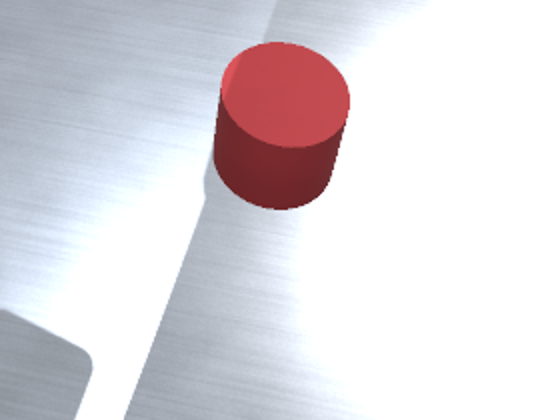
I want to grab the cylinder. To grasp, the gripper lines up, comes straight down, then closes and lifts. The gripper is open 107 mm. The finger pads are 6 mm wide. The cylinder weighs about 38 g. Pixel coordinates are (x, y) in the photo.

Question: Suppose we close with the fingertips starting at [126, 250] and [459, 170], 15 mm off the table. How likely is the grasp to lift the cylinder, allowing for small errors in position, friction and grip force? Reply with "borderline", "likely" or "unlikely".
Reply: unlikely
